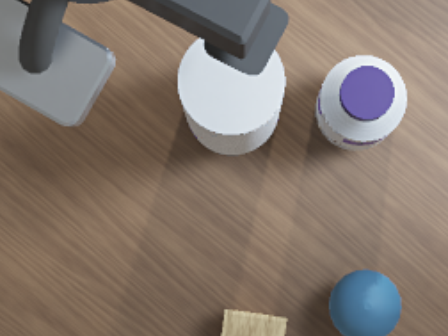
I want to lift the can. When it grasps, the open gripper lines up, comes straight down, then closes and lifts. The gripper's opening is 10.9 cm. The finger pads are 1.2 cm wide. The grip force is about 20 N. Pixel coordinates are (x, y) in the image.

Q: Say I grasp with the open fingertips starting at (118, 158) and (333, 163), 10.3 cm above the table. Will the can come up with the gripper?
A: No
